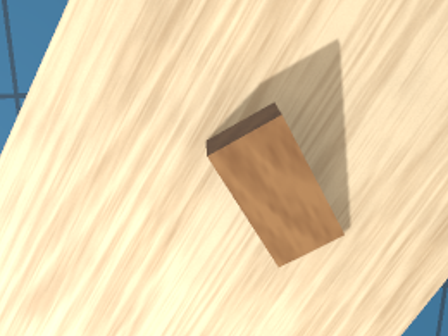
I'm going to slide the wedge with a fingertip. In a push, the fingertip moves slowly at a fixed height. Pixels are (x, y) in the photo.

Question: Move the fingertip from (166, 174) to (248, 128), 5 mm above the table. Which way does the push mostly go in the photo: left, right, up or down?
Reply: right

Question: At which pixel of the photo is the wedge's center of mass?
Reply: (269, 176)

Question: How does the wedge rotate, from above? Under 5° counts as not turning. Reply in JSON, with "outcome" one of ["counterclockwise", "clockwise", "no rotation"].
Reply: {"outcome": "clockwise"}
